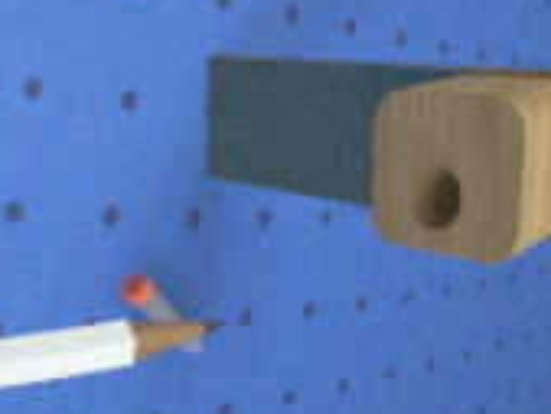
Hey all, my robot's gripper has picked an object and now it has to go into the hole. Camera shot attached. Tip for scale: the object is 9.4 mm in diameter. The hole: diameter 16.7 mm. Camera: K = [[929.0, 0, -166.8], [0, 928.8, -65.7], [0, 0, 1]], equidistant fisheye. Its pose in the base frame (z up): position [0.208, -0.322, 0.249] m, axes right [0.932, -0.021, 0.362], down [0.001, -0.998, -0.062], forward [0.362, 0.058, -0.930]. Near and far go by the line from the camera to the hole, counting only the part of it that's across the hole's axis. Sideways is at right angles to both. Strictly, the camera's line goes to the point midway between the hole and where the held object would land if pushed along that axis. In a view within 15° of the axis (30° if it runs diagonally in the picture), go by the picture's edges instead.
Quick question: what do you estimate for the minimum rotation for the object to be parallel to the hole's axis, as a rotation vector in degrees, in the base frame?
[0, 11, 0]

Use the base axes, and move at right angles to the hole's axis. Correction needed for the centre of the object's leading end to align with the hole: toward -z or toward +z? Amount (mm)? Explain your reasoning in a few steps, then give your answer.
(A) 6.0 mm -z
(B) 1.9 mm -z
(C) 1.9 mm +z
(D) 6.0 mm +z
Move toward the bottom of the picture ≈ -10.3 mm, along [0.00, -0.90, 0.44]
Move further from the camera ≈ 1.6 mm, along [0.00, -0.44, -0.90]
z: -10.3 × 0.44 + 1.6 × -0.9 = -6.0 mm
So: A

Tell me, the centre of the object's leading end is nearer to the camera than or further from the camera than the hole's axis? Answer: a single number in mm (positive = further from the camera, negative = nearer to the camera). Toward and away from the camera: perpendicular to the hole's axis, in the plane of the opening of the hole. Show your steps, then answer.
Leading end at [224, 322], hole at [434, 197]
Gap along the axis ≈ 82.7 mm
Pushed straight in, it lands at [451, 234]
Its miss has a component of 5.2 px nearer to the camera
Scale that way ≈ 3.25 px/mm
Offset = 5.2 / 3.25 = 1.6 mm
So: -1.6

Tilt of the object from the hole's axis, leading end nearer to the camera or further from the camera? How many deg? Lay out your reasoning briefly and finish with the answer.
If it were straight, the object would be seen about 48° from end-on
It's seen about 58° from end-on
Its tail end leans 58 - 48 = 10° further from the camera, so its leading end points nearer to the camera
So: Nearer, 10 deg

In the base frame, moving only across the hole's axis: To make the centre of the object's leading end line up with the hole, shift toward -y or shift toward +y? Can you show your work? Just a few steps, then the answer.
Move toward the bottom of the picture ≈ -10.3 mm, along [0.00, -0.90, 0.44]
Move further from the camera ≈ 1.6 mm, along [0.00, -0.44, -0.90]
y: -10.3 × -0.9 + 1.6 × -0.44 = 8.6 mm
So: +y

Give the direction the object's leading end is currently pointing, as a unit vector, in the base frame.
[0.98, 0.00, 0.19]

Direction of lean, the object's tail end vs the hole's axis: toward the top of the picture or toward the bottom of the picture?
Up

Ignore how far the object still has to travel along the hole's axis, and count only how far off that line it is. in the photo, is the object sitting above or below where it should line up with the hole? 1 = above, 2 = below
2

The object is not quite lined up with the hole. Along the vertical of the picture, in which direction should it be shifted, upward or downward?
Upward

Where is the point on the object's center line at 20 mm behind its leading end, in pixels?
[133, 341]

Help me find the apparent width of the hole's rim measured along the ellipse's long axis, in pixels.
66 px

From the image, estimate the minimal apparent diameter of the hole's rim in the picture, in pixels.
53 px

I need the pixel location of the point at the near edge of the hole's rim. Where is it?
[460, 186]

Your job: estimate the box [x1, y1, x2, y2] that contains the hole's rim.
[408, 164, 462, 230]

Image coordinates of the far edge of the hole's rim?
[410, 207]

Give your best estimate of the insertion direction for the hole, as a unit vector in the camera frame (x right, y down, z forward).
[0.93, 0.00, 0.36]

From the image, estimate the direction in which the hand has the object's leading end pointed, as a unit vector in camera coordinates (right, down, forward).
[0.98, -0.01, 0.18]

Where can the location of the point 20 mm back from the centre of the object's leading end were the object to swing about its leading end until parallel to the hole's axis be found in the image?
[144, 348]
